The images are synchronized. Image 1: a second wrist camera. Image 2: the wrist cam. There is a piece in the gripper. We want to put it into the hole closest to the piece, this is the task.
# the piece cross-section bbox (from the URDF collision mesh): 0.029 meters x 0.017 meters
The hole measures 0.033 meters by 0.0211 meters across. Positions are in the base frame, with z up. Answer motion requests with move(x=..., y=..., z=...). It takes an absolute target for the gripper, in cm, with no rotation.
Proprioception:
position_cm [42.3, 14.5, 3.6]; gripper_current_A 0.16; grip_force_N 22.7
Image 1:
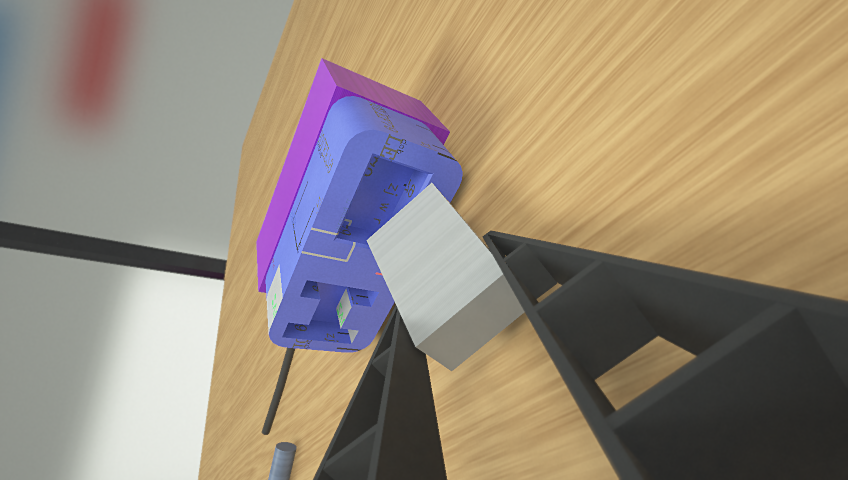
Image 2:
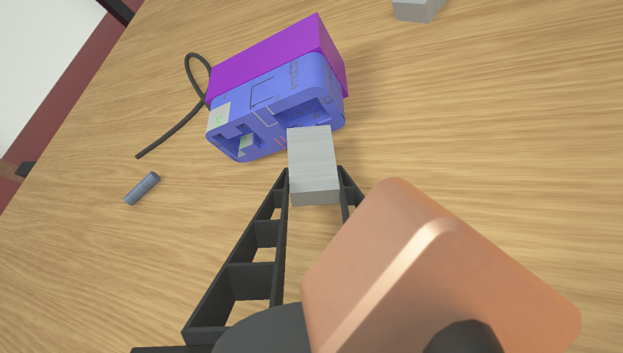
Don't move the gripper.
move(x=42.3, y=14.5, z=3.6)
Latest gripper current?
0.16 A
